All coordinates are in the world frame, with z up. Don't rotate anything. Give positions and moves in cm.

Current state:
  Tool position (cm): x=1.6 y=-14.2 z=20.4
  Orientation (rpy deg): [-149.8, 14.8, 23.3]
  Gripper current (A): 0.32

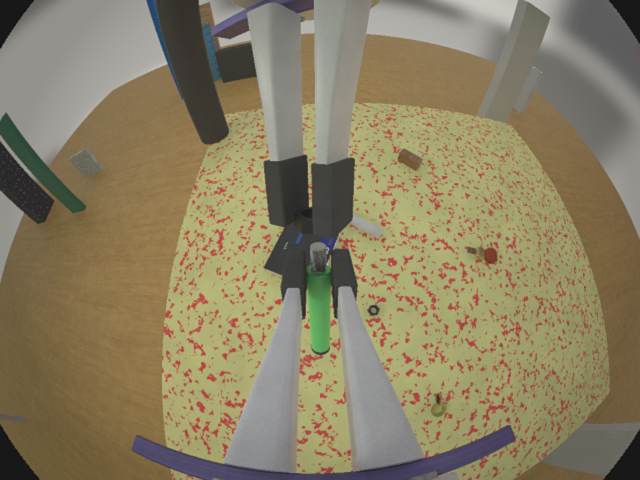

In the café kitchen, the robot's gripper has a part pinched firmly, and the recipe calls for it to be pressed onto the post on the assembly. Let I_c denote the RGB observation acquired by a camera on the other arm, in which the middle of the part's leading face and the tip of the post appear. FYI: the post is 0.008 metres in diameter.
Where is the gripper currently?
x=1.6 y=-14.2 z=20.4
